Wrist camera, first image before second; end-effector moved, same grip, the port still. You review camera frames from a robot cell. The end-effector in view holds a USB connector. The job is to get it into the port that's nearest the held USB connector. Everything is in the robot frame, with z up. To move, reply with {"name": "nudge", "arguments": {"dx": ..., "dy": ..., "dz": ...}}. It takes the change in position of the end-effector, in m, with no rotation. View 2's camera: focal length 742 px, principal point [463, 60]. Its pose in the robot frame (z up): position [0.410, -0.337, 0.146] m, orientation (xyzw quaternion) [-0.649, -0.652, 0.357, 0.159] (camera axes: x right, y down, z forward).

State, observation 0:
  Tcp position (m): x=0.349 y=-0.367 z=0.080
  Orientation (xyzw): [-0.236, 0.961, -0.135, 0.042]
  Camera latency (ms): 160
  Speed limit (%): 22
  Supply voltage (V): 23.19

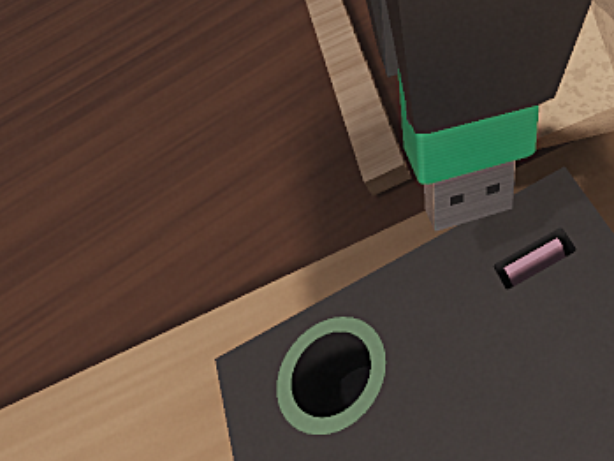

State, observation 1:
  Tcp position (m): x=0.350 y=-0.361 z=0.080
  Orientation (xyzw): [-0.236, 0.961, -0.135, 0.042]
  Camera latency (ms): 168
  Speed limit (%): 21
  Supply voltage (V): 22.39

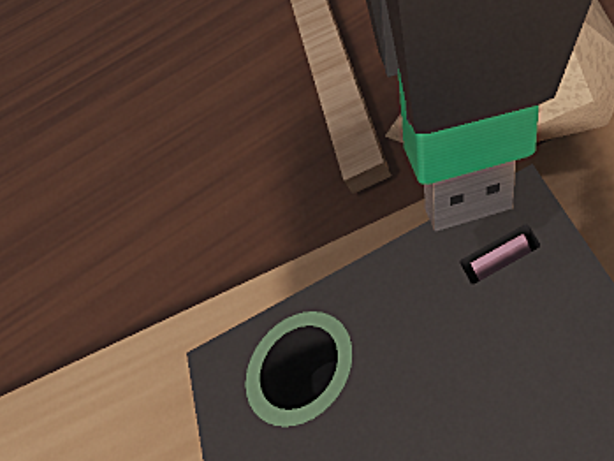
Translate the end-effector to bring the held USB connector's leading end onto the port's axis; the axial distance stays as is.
{"name": "nudge", "arguments": {"dx": -0.001, "dy": 0.001, "dz": 0.000}}
